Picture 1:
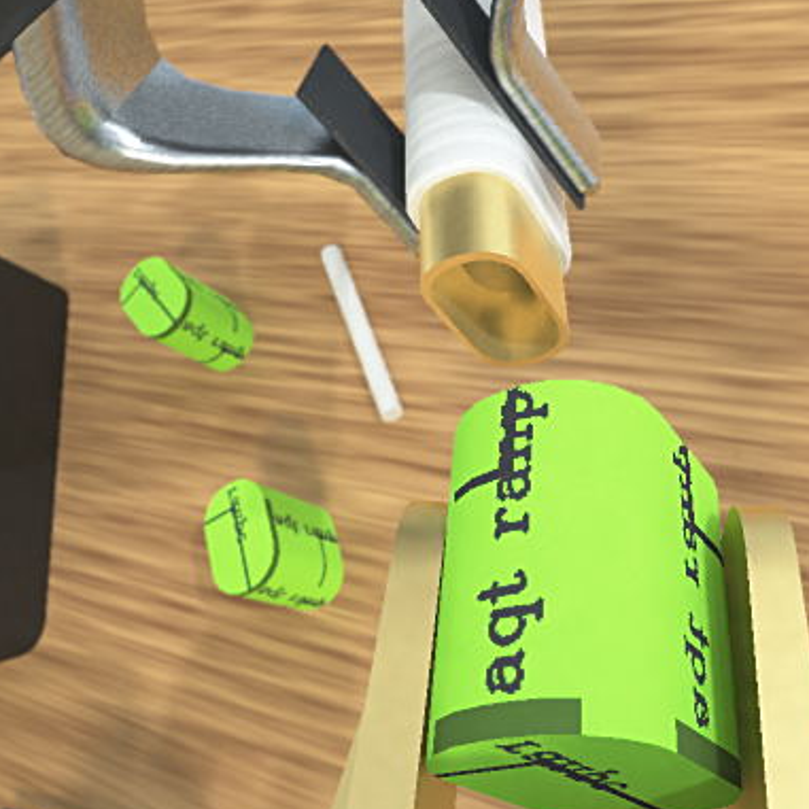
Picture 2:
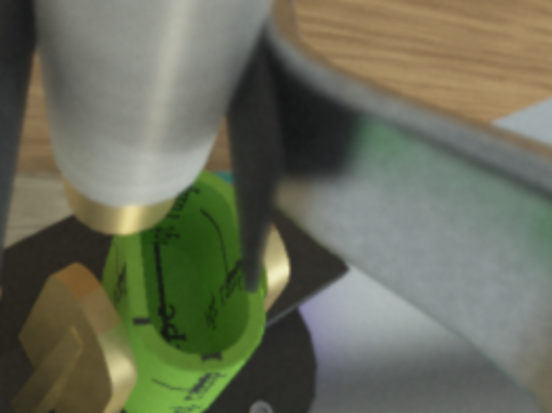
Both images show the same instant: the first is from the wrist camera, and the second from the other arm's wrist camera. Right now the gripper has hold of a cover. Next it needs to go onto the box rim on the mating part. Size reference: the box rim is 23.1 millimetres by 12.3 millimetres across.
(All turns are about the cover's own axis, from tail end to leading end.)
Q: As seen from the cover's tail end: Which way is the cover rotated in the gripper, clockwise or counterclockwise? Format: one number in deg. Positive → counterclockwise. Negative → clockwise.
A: 27

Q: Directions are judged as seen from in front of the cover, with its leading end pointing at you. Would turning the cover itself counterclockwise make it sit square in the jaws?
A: Yes

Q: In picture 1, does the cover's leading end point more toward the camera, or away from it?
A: Away

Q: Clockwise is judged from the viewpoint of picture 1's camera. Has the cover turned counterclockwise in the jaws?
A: Yes
